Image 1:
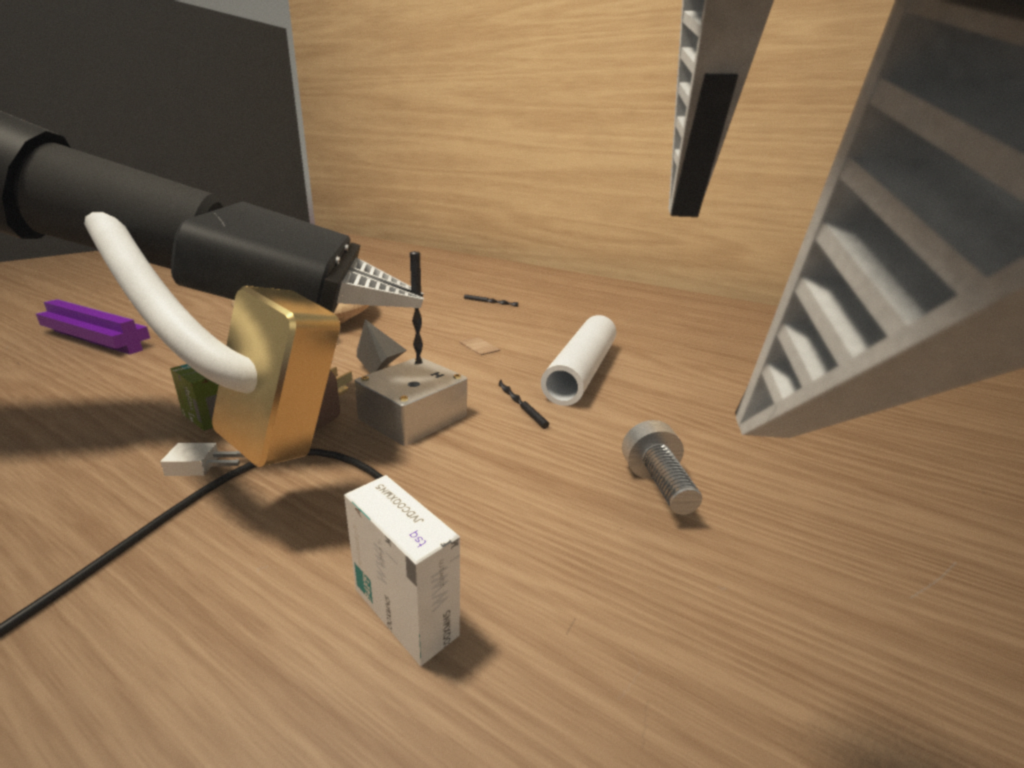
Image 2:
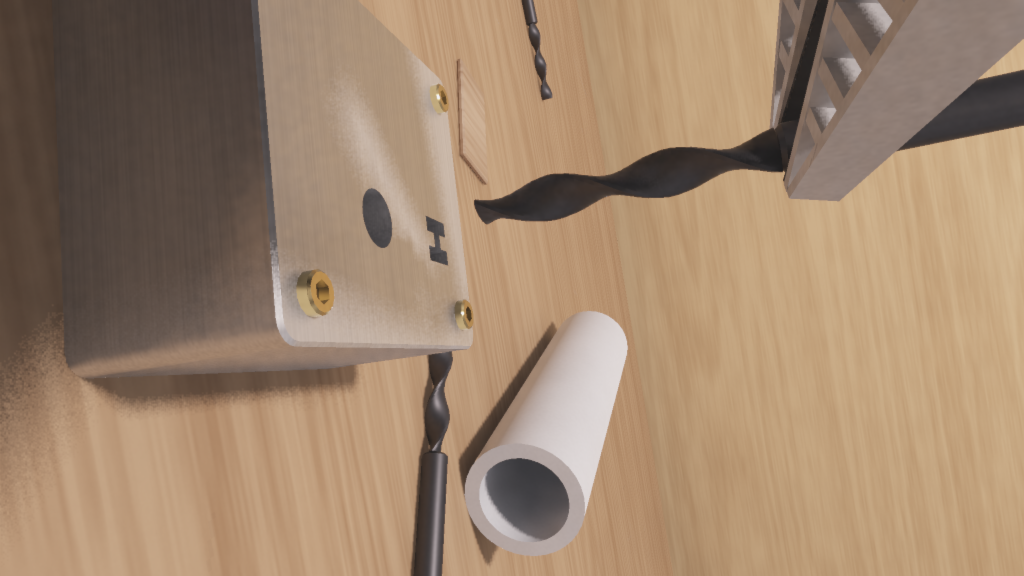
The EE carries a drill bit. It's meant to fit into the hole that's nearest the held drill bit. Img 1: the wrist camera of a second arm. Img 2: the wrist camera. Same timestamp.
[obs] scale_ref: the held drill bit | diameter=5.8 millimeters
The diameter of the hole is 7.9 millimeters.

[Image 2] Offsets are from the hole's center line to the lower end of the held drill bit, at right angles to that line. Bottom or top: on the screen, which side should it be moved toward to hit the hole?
top
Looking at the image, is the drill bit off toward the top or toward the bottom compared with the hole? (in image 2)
It's off toward the bottom of the image.
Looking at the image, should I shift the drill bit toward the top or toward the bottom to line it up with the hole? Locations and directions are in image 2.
Shift it toward the top of the image.
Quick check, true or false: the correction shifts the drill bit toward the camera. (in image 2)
True
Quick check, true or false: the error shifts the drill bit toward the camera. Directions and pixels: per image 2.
False
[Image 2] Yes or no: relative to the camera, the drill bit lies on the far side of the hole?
Yes
